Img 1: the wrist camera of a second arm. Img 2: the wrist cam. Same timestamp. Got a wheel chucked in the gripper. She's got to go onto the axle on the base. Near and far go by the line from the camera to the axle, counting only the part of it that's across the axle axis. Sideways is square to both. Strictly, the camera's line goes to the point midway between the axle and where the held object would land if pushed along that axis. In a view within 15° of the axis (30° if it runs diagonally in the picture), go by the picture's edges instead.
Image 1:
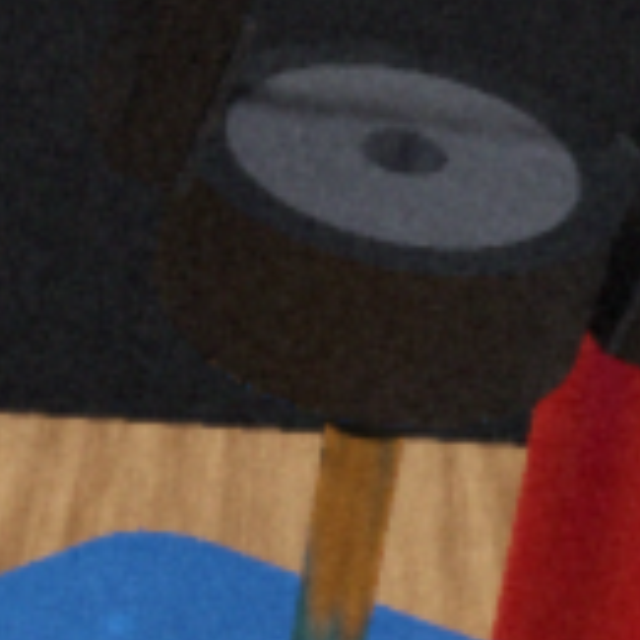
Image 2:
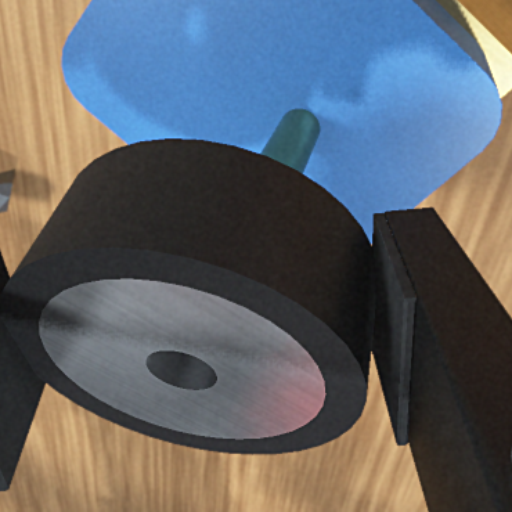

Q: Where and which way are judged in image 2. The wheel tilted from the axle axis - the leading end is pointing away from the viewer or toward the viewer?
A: toward
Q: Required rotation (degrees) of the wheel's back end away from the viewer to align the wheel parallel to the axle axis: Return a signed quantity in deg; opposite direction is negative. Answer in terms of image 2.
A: -15
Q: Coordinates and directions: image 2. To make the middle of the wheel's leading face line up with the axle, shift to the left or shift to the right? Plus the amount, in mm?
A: right, 1.3 mm
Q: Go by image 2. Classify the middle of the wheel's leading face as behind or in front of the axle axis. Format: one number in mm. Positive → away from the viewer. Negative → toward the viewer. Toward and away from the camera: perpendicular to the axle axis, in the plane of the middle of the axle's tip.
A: 2.6
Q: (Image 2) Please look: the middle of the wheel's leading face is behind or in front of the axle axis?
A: behind
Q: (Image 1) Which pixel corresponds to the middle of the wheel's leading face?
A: [364, 306]
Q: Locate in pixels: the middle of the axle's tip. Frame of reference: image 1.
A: [365, 427]
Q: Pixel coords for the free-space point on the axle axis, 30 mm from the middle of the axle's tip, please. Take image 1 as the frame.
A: [423, 93]
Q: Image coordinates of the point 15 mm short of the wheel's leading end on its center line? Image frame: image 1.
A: [402, 153]
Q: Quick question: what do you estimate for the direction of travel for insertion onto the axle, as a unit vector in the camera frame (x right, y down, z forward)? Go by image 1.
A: [-0.10, 0.89, 0.44]
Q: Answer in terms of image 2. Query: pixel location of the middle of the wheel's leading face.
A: [220, 257]
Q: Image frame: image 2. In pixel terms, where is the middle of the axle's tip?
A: [261, 202]
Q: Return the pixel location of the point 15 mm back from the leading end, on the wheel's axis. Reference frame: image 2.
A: [181, 369]
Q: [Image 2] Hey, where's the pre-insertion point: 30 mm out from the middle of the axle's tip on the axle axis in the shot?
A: [184, 352]
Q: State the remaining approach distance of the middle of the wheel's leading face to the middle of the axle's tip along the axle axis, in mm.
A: 11.6 mm
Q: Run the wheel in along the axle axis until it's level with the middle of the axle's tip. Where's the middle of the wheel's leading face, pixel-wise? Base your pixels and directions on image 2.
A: [245, 212]
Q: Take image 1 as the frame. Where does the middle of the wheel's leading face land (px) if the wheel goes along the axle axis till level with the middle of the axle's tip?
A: [343, 431]
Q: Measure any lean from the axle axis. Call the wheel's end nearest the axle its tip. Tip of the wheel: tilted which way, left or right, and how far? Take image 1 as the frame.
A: 4° to the left
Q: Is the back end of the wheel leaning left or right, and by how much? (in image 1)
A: Right, 4°
